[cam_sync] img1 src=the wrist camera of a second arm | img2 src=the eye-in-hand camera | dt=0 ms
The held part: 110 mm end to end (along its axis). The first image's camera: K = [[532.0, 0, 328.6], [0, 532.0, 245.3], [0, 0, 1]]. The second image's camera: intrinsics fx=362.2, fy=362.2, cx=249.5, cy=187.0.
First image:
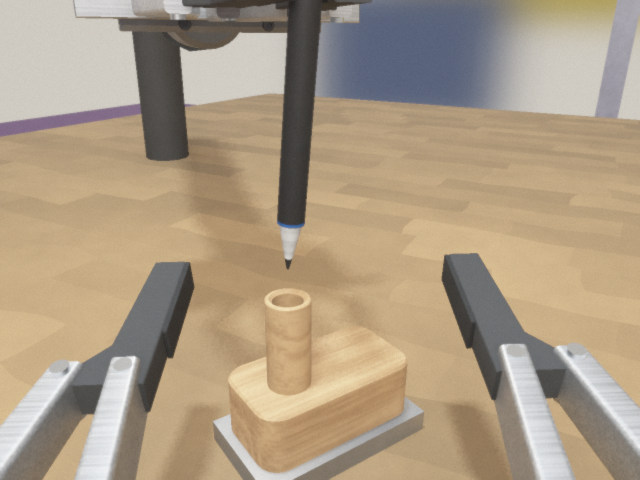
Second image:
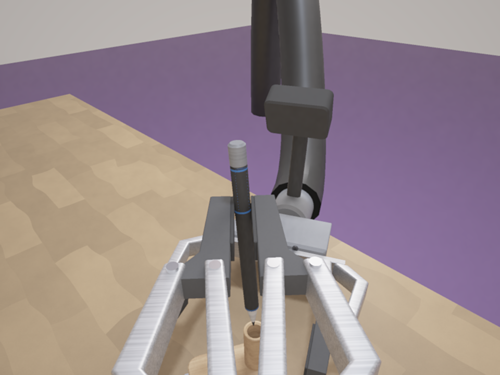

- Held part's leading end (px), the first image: (287, 268)
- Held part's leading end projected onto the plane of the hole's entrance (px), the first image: (288, 293)
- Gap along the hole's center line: 8.2 mm
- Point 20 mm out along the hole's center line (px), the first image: (286, 234)
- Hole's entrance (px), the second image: (255, 330)
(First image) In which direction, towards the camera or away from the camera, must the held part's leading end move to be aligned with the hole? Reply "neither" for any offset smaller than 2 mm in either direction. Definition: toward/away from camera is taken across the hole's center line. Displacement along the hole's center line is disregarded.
Towards
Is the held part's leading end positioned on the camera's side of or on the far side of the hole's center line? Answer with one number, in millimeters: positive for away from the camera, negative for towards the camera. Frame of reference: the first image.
2.9
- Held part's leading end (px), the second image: (253, 325)
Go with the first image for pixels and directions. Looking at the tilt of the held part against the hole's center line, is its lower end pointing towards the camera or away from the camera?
Away
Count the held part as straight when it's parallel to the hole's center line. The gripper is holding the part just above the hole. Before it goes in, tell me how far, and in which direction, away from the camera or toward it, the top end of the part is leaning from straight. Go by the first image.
4 degrees, toward the camera
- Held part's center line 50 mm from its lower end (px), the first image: (299, 95)
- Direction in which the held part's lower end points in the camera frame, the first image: [-0.09, 0.90, 0.42]
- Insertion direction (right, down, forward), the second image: [0.01, 0.85, 0.53]
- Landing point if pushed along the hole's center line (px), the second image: (253, 334)
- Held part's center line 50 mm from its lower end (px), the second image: (247, 254)
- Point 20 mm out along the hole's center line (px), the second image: (254, 307)
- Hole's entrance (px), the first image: (287, 298)
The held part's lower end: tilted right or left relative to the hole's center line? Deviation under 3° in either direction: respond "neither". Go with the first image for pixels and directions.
Left
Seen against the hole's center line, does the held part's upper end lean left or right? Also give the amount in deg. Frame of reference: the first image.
Right, 4°
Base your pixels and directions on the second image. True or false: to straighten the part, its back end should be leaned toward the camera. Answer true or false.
true
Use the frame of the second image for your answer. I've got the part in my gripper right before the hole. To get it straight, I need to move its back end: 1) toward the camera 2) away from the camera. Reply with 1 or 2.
1
